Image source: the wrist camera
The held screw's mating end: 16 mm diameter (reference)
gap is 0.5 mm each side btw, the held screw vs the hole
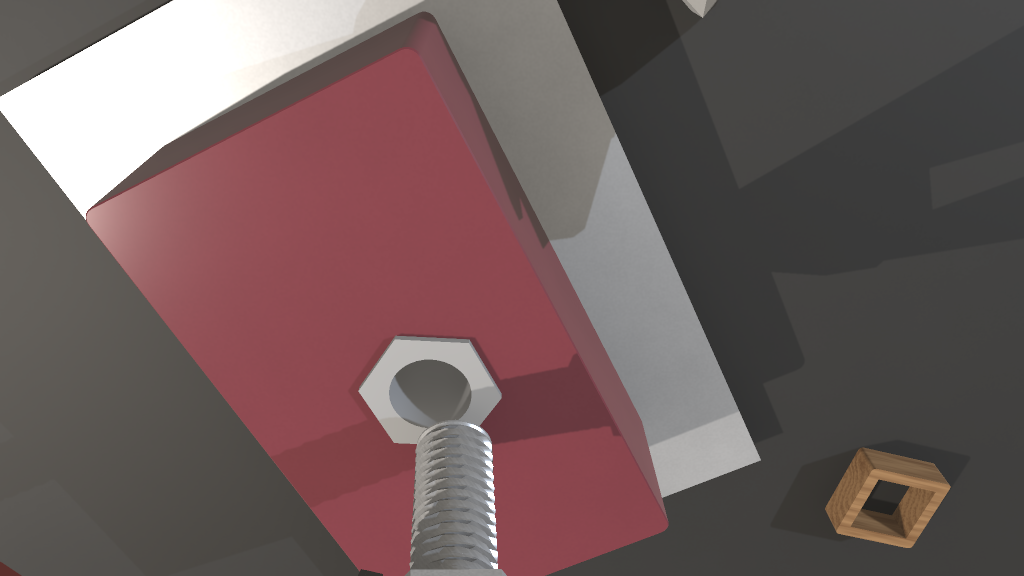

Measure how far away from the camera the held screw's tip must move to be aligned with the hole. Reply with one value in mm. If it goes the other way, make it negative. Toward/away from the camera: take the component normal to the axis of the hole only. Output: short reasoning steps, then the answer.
Leading end at (454, 445), hole at (430, 394)
Gap along the axis ≈ 5.7 mm
Pushed straight in, it lands at (455, 428)
Its miss has a component of 31.7 px away from the camera
Scale that way ≈ 3.95 px/mm
Offset = 31.7 / 3.95 = 8.0 mm
So: -8.0
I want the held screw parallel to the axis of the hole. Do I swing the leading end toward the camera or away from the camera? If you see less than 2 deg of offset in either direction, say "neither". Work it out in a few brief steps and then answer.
If it were straight, the held screw would be seen about 38° from end-on
It's seen about 46° from end-on
Its tail end leans 46 - 38 = 8° away from the camera, so its leading end points toward the camera
So: Away
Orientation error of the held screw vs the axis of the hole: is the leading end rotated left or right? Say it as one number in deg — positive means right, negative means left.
-3
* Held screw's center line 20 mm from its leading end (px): (454, 524)
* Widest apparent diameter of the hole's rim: 82 px
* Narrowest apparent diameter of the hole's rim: 68 px
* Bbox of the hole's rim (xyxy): [389, 359, 471, 428]
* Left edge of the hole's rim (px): (389, 391)
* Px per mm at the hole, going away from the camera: 4.0
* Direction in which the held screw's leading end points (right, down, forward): [-0.06, -0.58, 0.81]
